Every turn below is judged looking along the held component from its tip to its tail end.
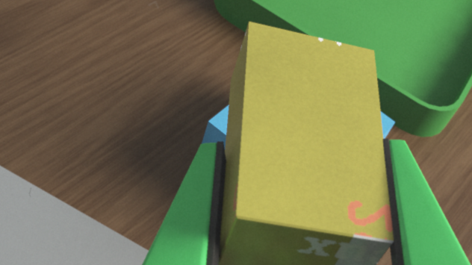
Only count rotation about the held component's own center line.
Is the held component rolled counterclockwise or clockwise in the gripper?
counterclockwise
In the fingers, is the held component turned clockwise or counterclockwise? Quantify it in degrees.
counterclockwise, 18 degrees
